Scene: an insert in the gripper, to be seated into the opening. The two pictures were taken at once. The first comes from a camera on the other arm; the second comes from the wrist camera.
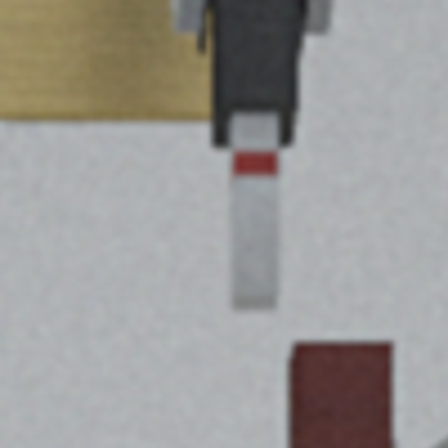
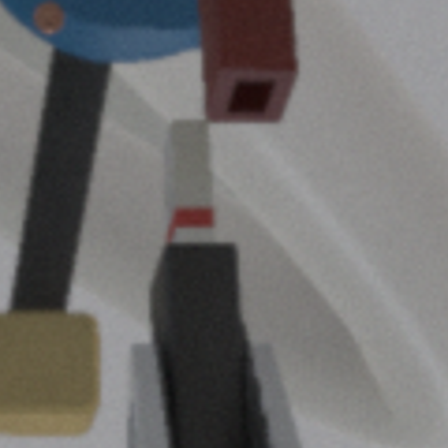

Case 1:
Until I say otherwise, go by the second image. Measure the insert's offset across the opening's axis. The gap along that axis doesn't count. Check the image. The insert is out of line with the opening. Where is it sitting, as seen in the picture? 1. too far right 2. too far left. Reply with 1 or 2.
2
